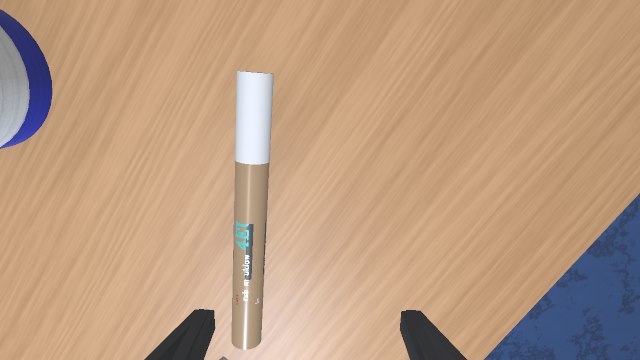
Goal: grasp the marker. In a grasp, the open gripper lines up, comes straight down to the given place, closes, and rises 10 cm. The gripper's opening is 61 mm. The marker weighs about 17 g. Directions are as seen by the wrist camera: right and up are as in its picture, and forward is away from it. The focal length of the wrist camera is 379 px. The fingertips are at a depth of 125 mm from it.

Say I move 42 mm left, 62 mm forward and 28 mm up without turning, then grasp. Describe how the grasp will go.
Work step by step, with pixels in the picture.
Open fingertips: (165, 215) and (289, 217)
Their height above the table: 7 mm
Way in: clear.
The fingers overlap it by 9 mm from their tips.
Width at the pads: 15 mm
Once gripped, the pads press on it head-on.
Weight: about 17 g
Center of mass: (250, 218), 1 mm horizontally from the middle of where it's gripped
The pads can hold that.
Answer: It's held firmly, and lifts cleanly.

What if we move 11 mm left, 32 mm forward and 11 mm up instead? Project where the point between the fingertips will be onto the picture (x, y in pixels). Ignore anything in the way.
(284, 265)

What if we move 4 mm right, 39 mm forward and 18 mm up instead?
(320, 244)

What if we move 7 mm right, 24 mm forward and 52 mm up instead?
(327, 163)

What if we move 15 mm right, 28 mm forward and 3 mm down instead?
(346, 301)

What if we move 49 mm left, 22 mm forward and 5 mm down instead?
(183, 312)

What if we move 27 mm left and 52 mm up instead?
(224, 161)

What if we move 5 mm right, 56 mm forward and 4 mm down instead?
(321, 285)

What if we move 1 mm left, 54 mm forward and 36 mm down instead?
(309, 352)
